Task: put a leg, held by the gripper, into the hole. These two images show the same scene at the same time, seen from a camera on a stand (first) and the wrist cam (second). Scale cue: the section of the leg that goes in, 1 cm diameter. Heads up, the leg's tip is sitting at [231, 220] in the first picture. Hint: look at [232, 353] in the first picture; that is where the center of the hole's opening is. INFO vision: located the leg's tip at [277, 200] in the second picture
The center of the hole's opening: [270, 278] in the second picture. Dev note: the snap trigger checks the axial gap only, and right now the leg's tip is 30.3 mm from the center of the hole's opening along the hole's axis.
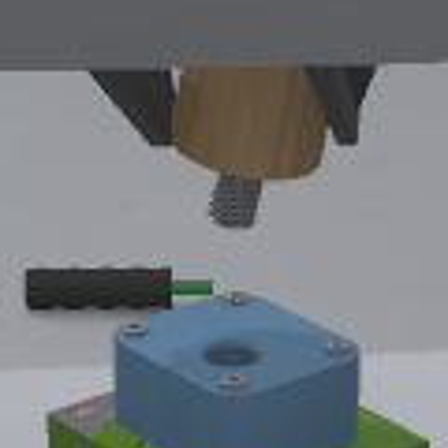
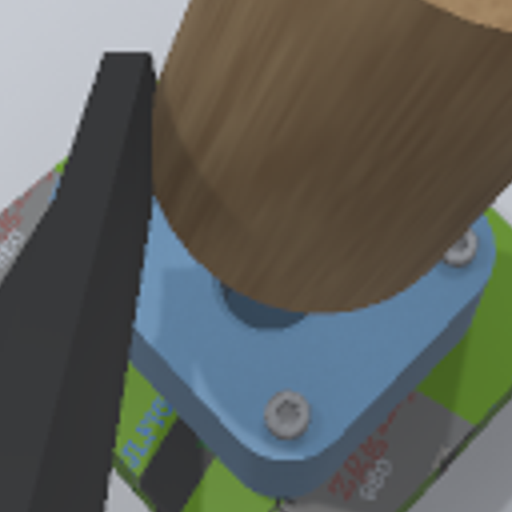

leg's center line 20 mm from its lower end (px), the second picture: [322, 128]
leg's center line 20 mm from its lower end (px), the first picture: [248, 128]
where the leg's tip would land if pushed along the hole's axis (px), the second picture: [270, 295]
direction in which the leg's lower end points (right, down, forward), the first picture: [-0.17, 0.87, 0.46]
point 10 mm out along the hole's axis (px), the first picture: [232, 309]
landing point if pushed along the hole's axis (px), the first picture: [231, 357]
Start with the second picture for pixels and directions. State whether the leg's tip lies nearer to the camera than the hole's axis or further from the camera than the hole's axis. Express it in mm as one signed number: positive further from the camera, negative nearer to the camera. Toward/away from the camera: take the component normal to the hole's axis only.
-2.0
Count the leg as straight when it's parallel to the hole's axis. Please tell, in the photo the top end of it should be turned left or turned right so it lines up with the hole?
left
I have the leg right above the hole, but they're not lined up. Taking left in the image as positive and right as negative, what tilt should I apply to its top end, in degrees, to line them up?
10°
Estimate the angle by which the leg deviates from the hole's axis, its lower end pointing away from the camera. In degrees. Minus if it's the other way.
1
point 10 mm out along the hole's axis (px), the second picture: [272, 248]
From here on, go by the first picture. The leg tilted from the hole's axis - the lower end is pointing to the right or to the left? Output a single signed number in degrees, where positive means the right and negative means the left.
-10
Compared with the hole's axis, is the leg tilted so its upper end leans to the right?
yes
